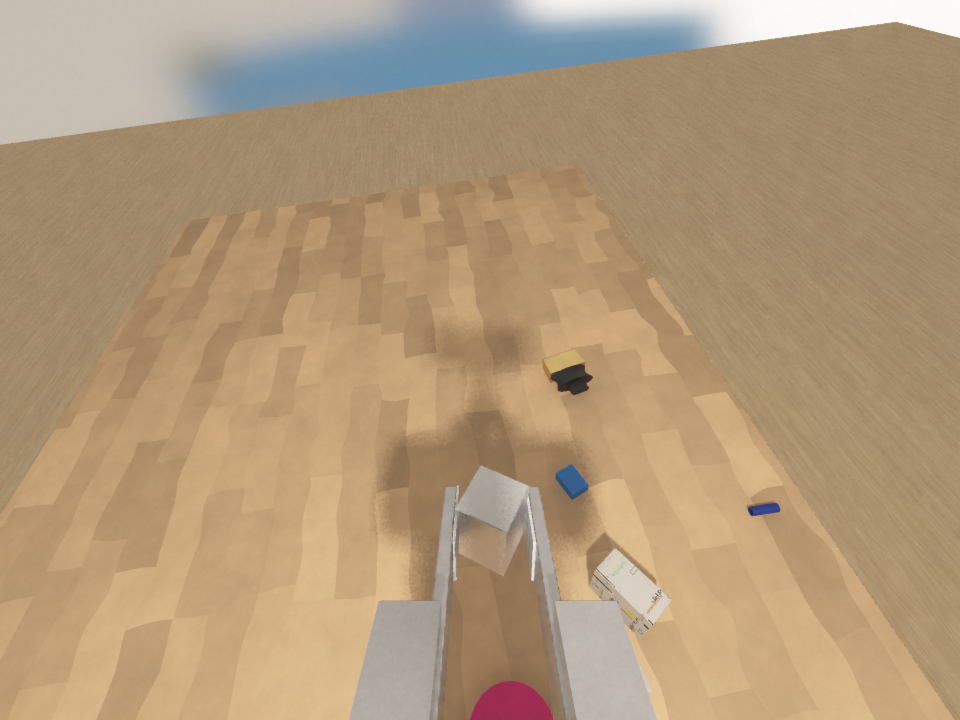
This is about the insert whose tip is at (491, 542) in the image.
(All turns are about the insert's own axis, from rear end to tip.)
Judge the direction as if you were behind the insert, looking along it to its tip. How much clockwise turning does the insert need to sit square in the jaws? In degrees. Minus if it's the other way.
-27
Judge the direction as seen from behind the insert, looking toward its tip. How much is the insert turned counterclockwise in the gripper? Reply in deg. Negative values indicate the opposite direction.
-27
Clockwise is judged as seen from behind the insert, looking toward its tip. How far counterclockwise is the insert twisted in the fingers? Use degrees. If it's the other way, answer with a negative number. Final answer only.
-27
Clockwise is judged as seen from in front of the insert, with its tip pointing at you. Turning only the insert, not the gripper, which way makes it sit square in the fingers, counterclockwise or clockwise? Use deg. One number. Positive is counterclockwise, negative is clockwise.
-27
